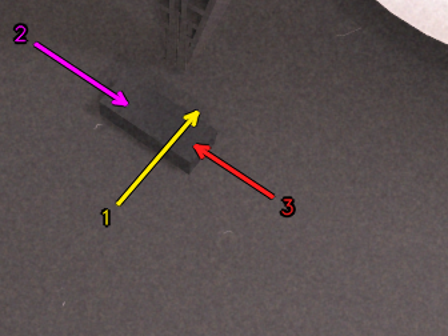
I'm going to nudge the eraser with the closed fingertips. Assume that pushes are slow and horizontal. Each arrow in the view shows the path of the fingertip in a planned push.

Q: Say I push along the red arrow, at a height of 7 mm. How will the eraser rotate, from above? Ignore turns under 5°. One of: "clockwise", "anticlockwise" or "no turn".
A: no turn
